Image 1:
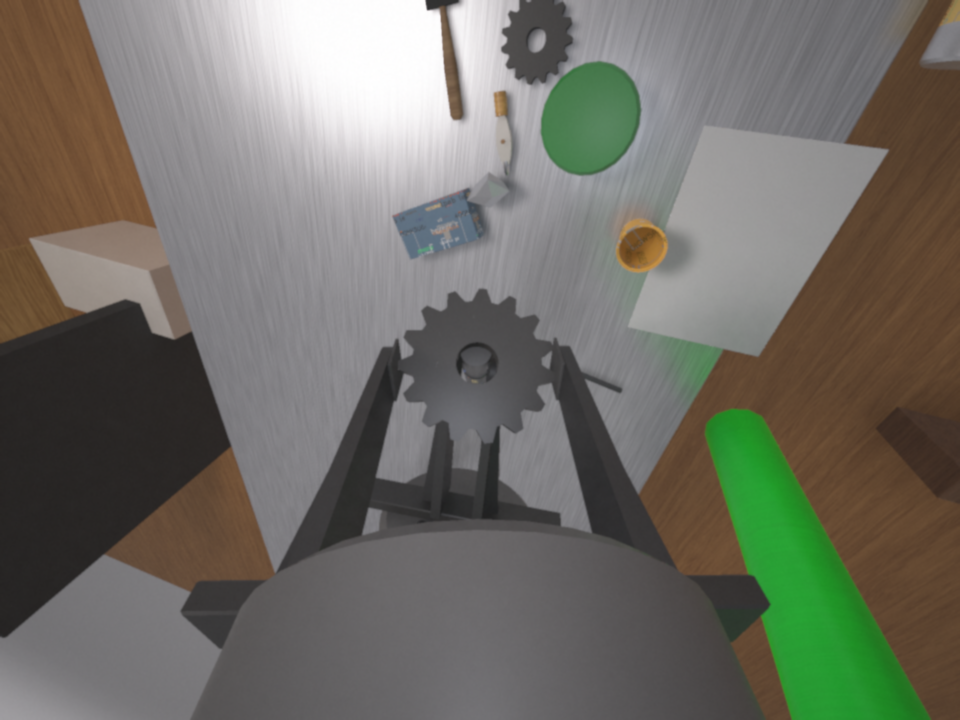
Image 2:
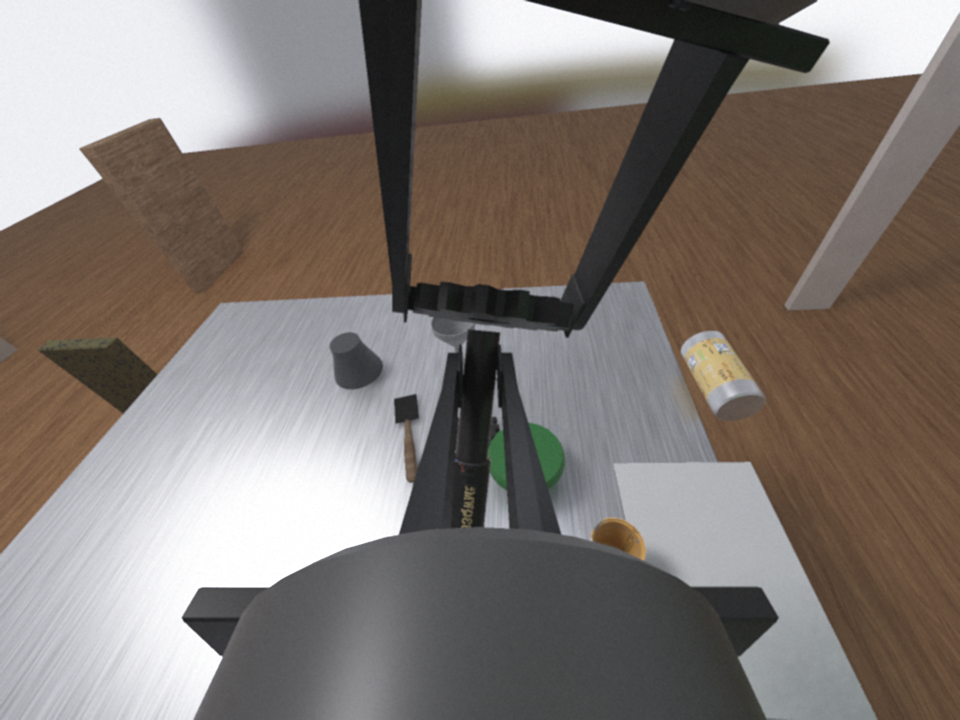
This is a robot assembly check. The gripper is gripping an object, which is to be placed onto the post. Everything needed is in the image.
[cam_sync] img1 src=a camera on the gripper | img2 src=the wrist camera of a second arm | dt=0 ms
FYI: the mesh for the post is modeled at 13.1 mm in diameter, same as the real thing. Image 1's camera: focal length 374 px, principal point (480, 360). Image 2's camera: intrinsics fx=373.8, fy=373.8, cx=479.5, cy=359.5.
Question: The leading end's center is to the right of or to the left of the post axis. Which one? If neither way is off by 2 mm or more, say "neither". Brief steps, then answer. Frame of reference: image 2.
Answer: Leading end at (488, 321), post at (484, 330)
Gap along the axis ≈ 3.9 mm
Pushed straight on, it lands at (487, 331)
Its miss has a component of 4.0 px to the right
Scale that way ≈ 2.6 px/mm
Offset = 4.0 / 2.6 = 1.5 mm
Answer: neither

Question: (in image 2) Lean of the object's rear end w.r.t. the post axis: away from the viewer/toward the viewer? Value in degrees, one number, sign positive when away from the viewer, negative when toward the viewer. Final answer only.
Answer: 3

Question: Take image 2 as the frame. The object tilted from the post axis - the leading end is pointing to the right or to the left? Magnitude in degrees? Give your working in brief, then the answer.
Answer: Leading end at (488, 321)
10 mm back along its center line: (492, 294)
If it were straight, that would be at (491, 294)
The difference has a component of 0.7 px to the right
At about 2.69 px/mm, that's 0.7 / 2.69 = 0.3 mm
Its rear end leans asin(0.3 / 10) = 2° that way, so its leading end points to the left
Answer: 2° left
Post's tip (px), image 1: (476, 350)
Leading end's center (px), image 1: (476, 366)
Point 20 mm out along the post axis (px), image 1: (475, 342)
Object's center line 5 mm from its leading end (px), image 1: (477, 364)
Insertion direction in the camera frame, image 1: [-0.01, 0.13, 0.99]
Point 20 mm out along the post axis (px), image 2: (489, 279)
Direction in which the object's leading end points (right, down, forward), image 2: [-0.12, 0.99, 0.04]
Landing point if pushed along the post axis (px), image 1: (476, 367)

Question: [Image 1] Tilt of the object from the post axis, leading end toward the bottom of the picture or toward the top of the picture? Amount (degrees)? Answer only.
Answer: 3° down

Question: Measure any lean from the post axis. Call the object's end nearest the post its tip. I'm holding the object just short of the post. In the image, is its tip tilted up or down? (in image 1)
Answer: Down
